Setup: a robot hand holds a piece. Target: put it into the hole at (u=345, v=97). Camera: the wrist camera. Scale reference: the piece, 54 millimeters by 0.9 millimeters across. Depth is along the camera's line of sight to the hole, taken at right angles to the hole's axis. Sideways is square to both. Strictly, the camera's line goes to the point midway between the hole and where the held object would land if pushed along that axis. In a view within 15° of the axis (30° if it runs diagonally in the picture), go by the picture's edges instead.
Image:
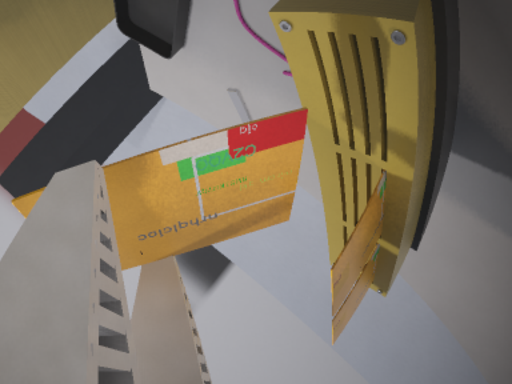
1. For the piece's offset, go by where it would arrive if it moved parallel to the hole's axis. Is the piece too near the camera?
No
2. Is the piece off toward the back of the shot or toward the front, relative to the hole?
Toward the back
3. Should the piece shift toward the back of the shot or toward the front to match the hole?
Toward the front
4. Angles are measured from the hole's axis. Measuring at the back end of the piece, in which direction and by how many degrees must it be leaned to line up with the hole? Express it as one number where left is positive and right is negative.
-35°
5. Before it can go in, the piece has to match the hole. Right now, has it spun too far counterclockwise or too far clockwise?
clockwise
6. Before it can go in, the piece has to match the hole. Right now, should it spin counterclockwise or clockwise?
counterclockwise
